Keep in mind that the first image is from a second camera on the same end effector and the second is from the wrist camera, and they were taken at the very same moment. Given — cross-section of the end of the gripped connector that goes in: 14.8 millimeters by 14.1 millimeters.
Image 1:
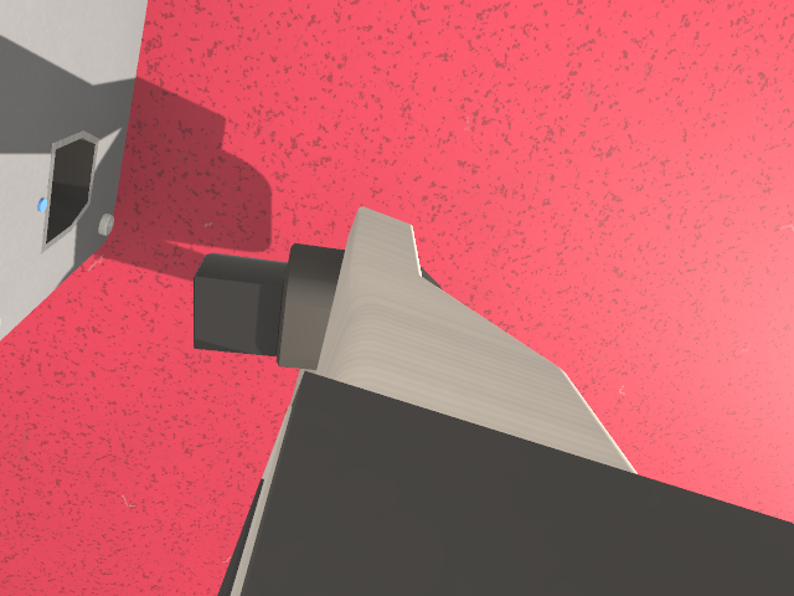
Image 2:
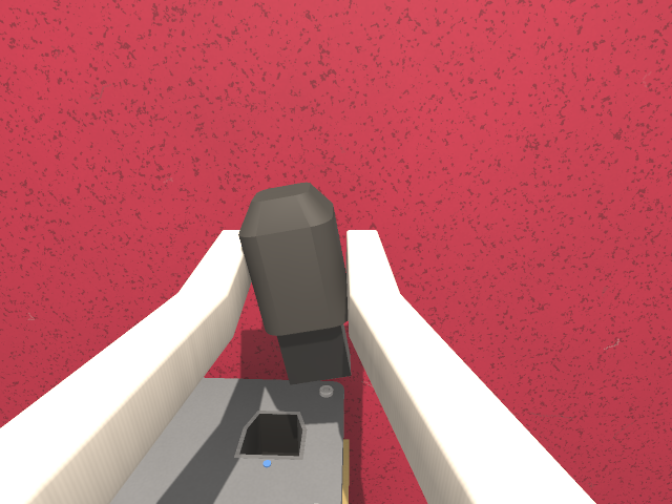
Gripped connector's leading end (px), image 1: [202, 293]
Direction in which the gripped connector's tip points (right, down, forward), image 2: [0.18, 0.91, 0.36]
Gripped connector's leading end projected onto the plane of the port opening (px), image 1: [64, 255]
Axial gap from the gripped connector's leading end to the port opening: 23.2 mm
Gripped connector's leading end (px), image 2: [321, 363]
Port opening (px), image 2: [274, 433]
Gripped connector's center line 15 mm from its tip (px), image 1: [285, 303]
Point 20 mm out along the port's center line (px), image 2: [270, 373]
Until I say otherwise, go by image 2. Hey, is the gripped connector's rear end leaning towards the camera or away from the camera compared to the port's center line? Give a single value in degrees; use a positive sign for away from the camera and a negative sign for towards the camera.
2
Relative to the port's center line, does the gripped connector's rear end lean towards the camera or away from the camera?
Away
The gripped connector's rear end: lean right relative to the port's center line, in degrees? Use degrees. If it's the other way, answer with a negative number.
-10
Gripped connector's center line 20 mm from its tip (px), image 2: [305, 293]
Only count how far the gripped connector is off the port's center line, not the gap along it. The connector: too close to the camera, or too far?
Too close
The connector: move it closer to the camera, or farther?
Farther
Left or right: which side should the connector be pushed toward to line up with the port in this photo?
left
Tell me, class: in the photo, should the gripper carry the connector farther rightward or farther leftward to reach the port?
It should carry it farther leftward.
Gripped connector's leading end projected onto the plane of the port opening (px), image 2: [322, 434]
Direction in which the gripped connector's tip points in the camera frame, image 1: [-0.98, -0.12, -0.18]
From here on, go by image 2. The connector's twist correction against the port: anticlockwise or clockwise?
The twist correction is clockwise.
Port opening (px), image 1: [72, 185]
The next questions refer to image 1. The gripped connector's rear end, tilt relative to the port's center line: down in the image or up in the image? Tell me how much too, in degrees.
9° up
